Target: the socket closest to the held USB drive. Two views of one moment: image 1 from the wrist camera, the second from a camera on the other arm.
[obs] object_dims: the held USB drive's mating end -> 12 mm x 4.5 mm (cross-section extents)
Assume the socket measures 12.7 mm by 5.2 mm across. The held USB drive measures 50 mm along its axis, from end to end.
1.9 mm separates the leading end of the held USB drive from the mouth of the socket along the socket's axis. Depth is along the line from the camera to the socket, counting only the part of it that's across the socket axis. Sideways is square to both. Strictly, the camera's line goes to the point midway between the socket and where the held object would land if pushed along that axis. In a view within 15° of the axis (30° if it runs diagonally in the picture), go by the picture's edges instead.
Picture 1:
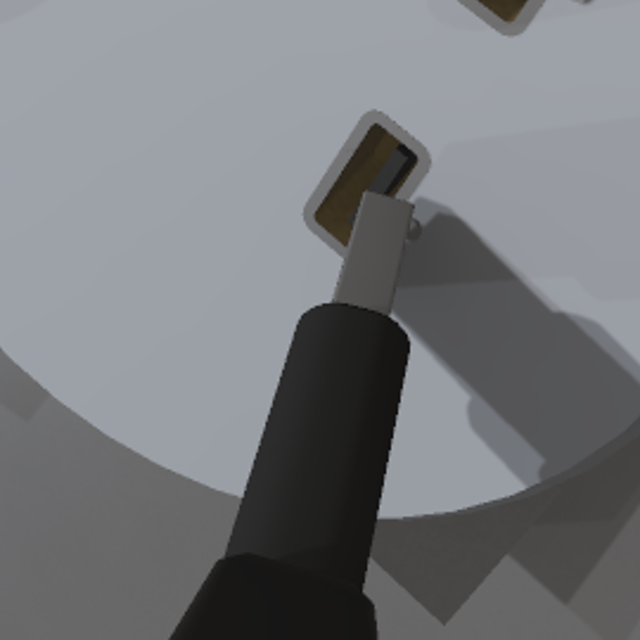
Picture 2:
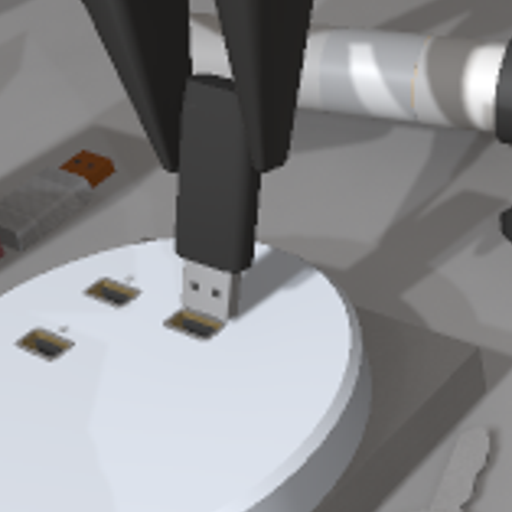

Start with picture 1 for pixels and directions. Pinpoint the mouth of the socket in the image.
(365, 188)
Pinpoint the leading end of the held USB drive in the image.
(376, 240)
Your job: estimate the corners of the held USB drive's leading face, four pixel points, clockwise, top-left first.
(364, 187), (415, 201), (386, 290), (338, 277)
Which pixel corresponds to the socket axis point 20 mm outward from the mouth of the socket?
(231, 338)
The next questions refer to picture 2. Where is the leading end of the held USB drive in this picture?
(209, 310)
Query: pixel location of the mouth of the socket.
(194, 324)
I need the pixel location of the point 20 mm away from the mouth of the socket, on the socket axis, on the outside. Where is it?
(167, 248)
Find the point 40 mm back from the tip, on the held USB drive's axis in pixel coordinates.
(223, 131)
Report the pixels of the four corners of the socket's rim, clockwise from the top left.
(166, 323), (183, 310), (222, 324), (206, 338)
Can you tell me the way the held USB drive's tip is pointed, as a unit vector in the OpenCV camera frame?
[-0.11, 0.87, 0.48]
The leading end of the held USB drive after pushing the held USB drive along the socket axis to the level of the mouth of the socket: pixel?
(211, 317)
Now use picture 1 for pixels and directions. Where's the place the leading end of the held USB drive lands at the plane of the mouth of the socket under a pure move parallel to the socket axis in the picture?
(385, 228)
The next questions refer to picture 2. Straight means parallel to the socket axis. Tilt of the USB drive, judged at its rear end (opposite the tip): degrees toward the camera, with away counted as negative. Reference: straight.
-6°
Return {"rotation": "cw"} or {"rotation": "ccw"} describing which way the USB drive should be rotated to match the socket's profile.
{"rotation": "cw"}
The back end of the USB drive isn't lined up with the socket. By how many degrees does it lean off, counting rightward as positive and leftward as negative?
+21°
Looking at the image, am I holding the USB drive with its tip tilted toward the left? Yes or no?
Yes
